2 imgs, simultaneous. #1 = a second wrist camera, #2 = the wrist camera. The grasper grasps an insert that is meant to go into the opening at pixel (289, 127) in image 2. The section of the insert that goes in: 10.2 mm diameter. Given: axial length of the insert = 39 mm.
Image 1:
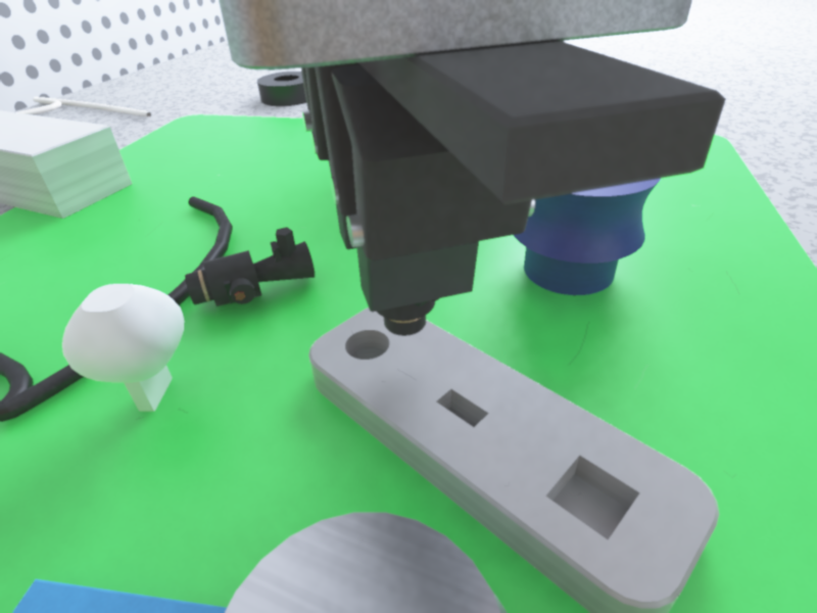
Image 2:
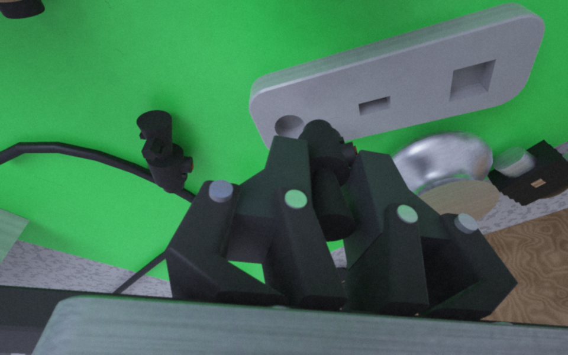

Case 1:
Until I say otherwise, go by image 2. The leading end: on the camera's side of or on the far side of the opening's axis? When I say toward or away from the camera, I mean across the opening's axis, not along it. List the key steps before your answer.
Image 2: leading end at (317, 130), opening at (289, 127)
Image 1: leading end at (405, 322), opening at (367, 344)
Let g be the gap along the axis, d the offset away from image 2's camera, and s the offset to the right in image 2
s ≈ 9.8 mm
In image 2 it looks 1.6 mm out along the axis: 0.62 g + 0.78 d - 0.05 s = 1.6
In image 1 it looks 3.9 mm out along the axis: 0.75 g - 0.3 d - 0.59 s = 3.9
Solving: g = 10.6 mm, d = -5.8 mm
Final answer: Camera's side
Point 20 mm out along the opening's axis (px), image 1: (359, 280)
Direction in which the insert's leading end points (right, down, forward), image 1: [0.04, 0.80, 0.59]
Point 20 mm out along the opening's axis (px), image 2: (291, 165)
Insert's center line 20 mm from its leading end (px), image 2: (323, 173)
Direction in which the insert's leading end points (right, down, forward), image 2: [0.00, -0.74, 0.68]
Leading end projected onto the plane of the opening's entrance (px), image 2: (314, 112)
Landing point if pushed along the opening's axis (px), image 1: (407, 355)

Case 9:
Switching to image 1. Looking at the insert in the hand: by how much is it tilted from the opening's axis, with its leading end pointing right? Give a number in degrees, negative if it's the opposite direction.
0

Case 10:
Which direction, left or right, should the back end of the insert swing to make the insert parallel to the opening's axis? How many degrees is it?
0°
